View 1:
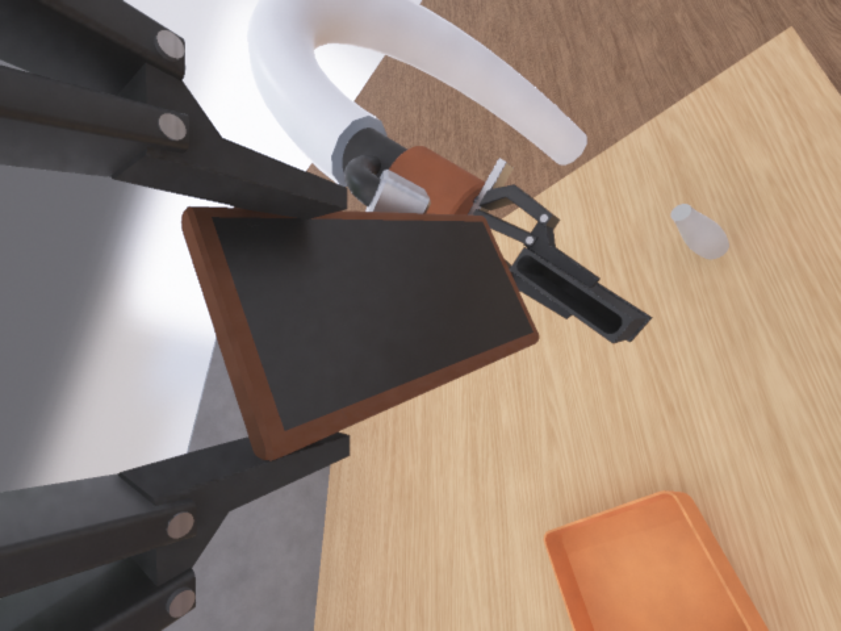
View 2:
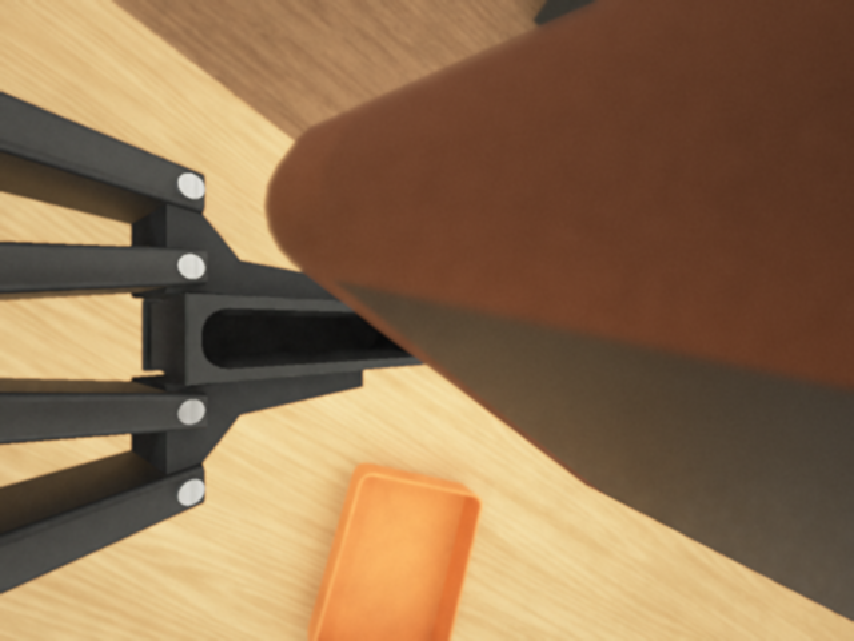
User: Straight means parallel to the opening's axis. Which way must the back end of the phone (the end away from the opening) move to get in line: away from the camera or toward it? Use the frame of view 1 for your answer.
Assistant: Toward it
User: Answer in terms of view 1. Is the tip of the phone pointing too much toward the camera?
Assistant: Yes
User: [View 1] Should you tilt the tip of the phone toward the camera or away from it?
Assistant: away
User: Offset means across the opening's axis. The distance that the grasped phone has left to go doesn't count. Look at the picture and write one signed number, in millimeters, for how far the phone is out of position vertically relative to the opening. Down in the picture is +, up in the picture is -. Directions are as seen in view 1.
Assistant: -2.0 mm
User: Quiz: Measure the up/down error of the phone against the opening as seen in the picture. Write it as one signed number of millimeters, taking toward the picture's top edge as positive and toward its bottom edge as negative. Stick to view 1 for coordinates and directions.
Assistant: +2.0 mm
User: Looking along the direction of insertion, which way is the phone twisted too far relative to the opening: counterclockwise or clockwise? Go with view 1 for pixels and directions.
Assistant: clockwise
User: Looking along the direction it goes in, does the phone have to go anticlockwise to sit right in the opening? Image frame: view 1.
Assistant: Yes
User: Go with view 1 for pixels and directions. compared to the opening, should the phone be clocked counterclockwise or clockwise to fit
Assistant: counterclockwise
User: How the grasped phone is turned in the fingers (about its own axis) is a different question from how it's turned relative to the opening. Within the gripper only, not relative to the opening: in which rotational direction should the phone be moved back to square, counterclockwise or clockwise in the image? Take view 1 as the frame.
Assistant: Clockwise
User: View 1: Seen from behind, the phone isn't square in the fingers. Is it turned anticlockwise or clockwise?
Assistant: anticlockwise
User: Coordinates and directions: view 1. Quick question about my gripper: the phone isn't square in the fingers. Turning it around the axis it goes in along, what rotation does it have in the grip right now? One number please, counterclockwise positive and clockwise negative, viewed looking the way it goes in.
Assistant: 22.3°
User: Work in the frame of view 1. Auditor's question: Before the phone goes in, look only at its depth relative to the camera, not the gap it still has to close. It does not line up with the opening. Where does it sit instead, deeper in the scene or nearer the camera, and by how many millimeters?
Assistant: Deeper in the scene, 13.3 mm
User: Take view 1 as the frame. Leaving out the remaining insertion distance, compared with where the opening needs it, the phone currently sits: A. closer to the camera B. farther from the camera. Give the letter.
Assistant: B
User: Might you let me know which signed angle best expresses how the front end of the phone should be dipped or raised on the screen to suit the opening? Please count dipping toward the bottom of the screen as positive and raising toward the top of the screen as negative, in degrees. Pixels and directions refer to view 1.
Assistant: +9.9°
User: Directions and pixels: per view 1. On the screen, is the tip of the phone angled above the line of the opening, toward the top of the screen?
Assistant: Yes
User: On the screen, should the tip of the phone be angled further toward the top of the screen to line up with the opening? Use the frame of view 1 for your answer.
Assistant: No
